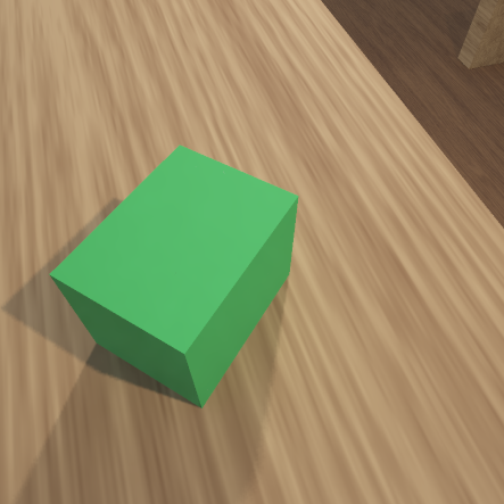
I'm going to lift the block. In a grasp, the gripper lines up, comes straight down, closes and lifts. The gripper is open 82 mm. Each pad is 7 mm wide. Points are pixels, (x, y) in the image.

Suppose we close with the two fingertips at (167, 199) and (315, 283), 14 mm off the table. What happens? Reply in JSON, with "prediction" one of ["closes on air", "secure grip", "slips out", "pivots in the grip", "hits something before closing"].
{"prediction": "secure grip"}
